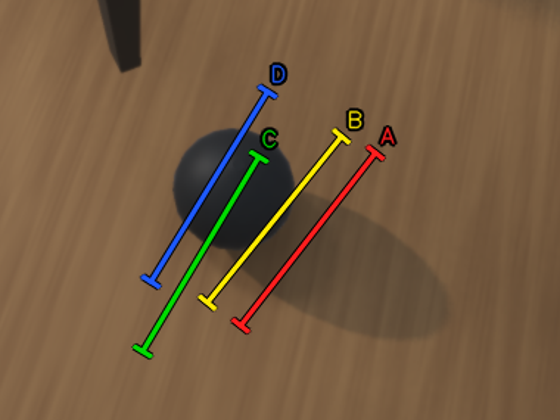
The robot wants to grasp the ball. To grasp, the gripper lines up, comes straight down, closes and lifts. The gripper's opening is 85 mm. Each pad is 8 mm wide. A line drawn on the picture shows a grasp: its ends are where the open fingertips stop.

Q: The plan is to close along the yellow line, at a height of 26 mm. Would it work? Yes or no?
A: No
